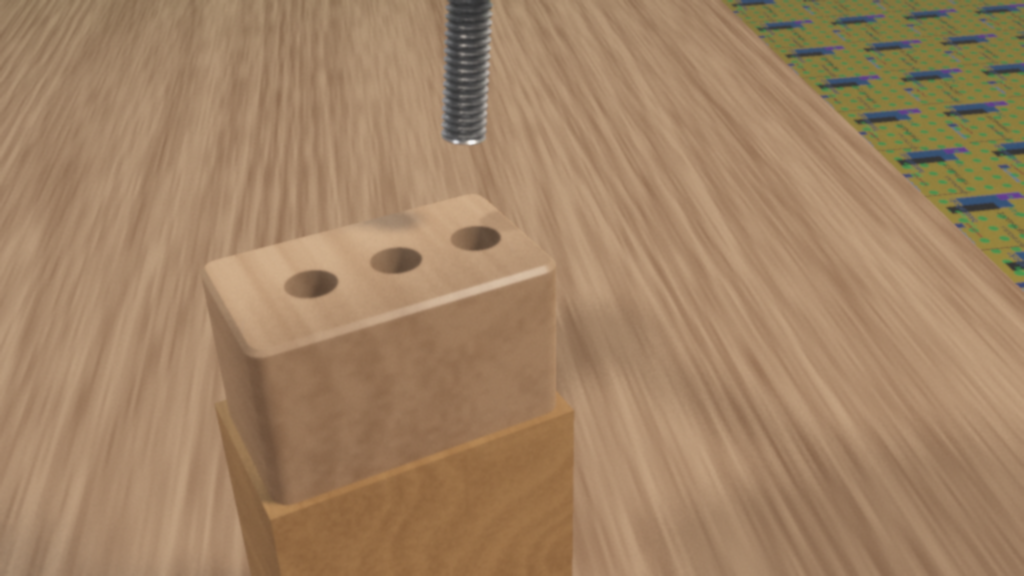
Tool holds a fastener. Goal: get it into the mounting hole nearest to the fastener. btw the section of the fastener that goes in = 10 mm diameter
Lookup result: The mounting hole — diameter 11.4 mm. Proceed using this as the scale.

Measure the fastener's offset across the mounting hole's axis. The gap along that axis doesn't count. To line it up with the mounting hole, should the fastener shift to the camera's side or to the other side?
the camera's side
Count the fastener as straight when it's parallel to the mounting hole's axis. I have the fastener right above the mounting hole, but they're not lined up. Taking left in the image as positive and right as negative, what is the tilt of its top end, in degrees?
-5°
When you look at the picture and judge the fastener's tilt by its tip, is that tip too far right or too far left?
The tip is too far left.
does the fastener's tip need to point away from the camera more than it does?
yes
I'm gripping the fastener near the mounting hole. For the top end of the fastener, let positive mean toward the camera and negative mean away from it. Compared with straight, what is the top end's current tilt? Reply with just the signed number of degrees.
-5
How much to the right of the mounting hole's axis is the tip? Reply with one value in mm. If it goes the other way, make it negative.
-1.6
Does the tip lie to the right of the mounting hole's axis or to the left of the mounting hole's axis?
Left
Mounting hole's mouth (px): (475, 238)
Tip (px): (463, 138)
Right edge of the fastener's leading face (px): (485, 139)
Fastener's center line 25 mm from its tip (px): (468, 22)
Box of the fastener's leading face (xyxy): [441, 131, 485, 146]
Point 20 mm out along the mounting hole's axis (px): (472, 156)
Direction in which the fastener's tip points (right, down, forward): [-0.06, 0.89, 0.45]
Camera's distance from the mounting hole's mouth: 24.4 cm
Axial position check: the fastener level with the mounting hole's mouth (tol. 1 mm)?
No
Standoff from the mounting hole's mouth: 22.1 mm
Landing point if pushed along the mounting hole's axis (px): (467, 227)
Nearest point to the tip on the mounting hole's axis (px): (471, 147)
